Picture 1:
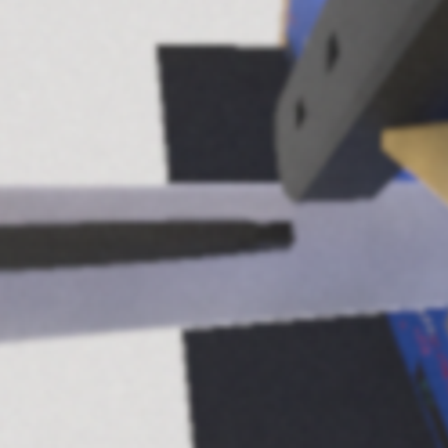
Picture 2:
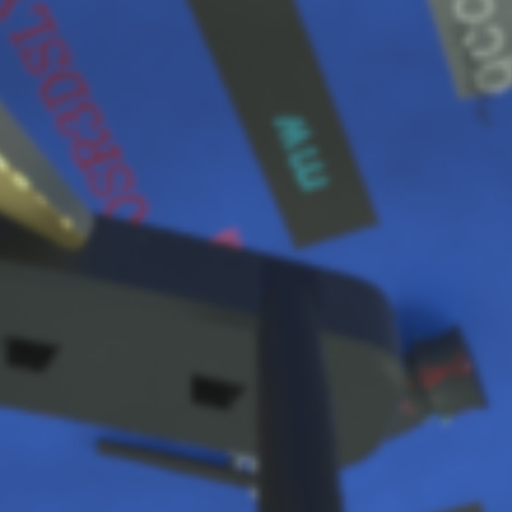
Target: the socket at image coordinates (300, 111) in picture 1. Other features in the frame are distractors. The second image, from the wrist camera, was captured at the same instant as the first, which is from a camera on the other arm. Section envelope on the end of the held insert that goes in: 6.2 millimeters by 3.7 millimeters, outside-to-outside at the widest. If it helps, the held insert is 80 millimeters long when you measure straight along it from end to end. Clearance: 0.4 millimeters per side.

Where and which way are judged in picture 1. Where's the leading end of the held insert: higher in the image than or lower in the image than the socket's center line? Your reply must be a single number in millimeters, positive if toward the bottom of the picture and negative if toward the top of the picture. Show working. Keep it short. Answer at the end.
Tip at (291, 235), socket at (300, 111)
Gap along the axis ≈ 2.9 mm
Pushed straight in, it lands at (309, 234)
Its miss has a component of 122.5 px toward the bottom of the picture
Scale that way ≈ 6.12 px/mm
Offset = 122.5 / 6.12 = 20.0 mm
So: 20.0

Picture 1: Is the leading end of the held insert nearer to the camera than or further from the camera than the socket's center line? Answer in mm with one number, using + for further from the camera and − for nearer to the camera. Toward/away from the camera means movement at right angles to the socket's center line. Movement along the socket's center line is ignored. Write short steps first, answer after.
Picture 1: tip at (291, 235), socket at (300, 111)
Picture 2: tip at (284, 273), socket at (214, 393)
Let g be the gap along the axis, d the offset away from picture 1's camera, and s the offset downward in picture 1
s ≈ 20.0 mm
In picture 1 it looks 1.5 mm out along the axis: 0.98 g + 0.22 d - 0.02 s = 1.5
In picture 2 it looks 7.6 mm across the axis (right is positive): 0.83 d + 0.56 s = 7.6
Solving: g = 2.9 mm, d = -4.3 mm
So: -4.3

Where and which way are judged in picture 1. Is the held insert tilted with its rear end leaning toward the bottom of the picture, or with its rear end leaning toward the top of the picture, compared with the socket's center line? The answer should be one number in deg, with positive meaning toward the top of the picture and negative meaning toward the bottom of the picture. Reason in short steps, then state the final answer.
Tip at (291, 235)
30 mm back along its center line: (95, 244)
If it were straight, that would be at (95, 244)
The difference has a component of 0.0 px toward the bottom of the picture
At about 6.67 px/mm, that's 0.0 / 6.67 = 0.0 mm
Its rear end leans asin(0.0 / 30) = 0° that way
So: 0
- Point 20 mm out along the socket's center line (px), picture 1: (177, 112)
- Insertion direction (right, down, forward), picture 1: [0.96, -0.03, 0.27]
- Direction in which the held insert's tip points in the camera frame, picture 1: [0.96, -0.03, 0.27]
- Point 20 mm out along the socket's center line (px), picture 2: (214, 508)
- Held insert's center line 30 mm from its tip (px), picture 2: (296, 453)
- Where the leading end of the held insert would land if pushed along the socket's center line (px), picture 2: (283, 259)
